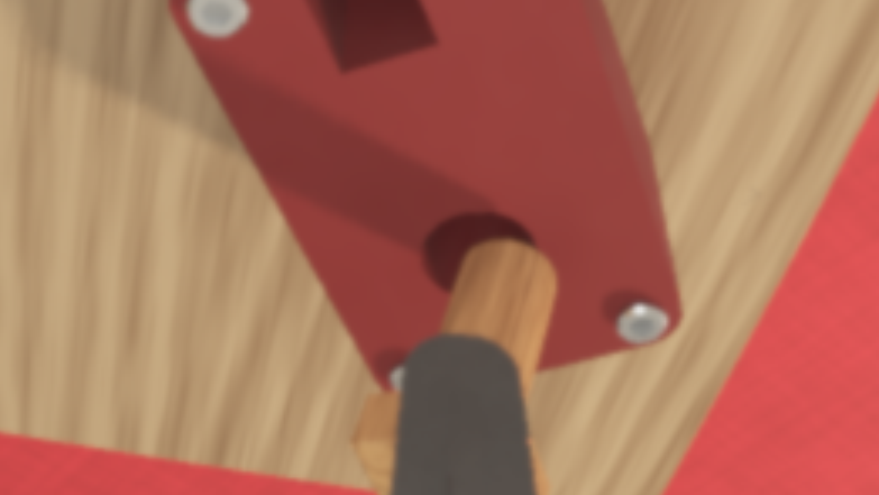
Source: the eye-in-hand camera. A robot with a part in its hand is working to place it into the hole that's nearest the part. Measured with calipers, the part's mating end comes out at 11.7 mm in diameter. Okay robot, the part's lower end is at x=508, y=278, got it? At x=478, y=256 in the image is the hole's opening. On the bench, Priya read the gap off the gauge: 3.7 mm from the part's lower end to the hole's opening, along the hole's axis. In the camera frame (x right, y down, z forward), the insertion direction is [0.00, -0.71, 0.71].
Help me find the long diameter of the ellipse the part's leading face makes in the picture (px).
96

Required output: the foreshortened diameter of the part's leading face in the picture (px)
72

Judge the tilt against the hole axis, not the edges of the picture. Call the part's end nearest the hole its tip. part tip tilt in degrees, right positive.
13

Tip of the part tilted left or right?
Right

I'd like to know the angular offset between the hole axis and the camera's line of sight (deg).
42

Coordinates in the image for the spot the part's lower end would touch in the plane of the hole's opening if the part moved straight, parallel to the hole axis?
x=507, y=257

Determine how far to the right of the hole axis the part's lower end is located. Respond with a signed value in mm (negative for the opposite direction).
3.5

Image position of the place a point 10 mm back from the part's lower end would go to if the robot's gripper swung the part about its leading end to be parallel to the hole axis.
x=512, y=336

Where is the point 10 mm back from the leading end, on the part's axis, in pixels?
x=492, y=333

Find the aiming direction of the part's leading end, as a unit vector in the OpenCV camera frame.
[0.23, -0.67, 0.71]

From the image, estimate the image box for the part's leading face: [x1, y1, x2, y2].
[461, 240, 556, 314]

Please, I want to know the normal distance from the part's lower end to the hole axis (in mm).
3.5
